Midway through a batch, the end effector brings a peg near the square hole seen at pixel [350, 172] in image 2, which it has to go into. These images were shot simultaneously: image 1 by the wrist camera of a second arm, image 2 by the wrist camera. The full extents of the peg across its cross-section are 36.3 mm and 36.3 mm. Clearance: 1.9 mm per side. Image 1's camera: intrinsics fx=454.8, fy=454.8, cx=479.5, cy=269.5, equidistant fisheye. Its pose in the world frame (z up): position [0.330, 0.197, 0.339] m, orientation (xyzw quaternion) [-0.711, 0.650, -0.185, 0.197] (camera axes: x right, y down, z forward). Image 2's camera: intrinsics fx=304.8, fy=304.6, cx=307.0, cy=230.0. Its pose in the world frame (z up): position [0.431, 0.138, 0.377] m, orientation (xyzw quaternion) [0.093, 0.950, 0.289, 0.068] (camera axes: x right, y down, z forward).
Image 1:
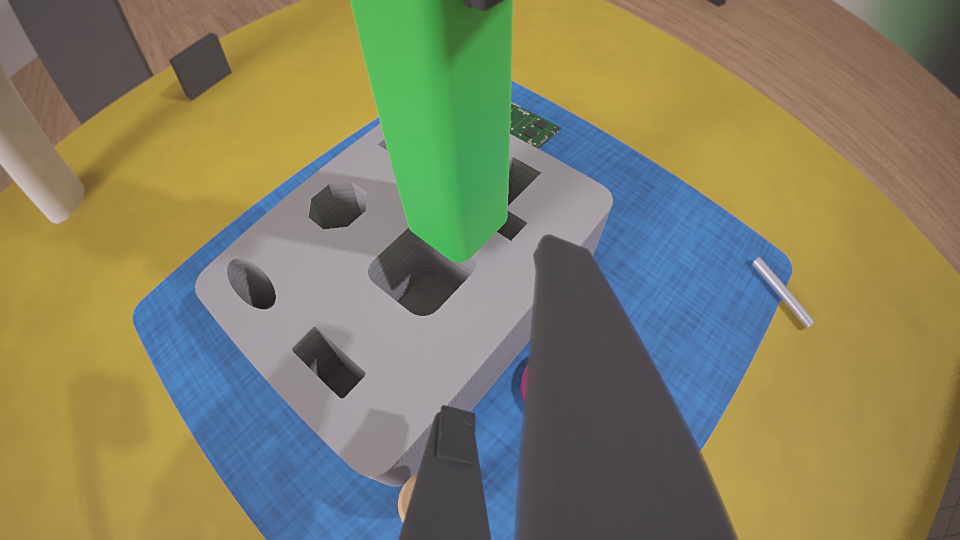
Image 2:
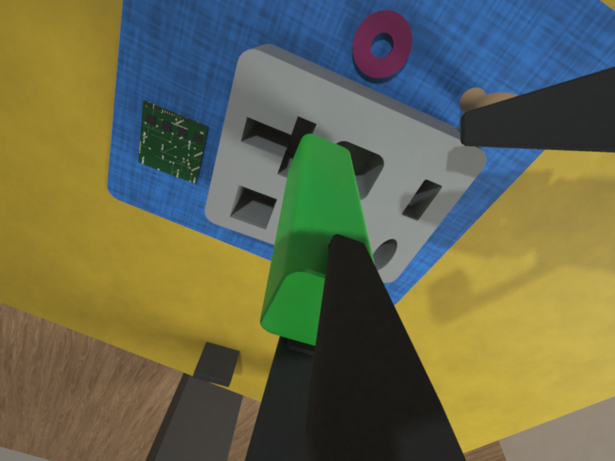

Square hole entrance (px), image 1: (421, 266)
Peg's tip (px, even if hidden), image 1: (457, 220)
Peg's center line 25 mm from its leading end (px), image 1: (453, 185)
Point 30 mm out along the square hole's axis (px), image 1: (414, 227)
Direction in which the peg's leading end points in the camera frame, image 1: [0.03, 0.49, 0.87]
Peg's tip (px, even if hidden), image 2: (318, 163)
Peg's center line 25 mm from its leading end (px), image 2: (318, 179)
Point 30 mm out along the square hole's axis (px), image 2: (352, 190)
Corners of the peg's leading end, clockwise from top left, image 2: (305, 131), (352, 151), (330, 192), (287, 175)
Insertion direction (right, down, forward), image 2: [0.08, -0.56, 0.82]
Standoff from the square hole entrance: 8.5 mm
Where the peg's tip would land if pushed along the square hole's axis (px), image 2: (319, 159)
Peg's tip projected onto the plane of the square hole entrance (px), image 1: (458, 231)
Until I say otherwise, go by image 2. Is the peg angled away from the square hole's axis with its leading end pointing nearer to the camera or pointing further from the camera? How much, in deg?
1 degree nearer
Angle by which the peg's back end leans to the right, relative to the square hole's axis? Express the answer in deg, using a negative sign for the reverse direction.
3
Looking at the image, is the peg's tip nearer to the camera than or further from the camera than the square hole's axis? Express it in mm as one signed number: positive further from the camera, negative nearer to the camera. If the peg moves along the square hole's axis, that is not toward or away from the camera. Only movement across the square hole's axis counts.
-10.6
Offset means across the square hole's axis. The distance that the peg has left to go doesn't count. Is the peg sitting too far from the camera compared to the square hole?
No
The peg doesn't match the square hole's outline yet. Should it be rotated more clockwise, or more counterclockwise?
It should be rotated more counterclockwise.
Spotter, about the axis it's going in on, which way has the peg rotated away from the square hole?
Clockwise
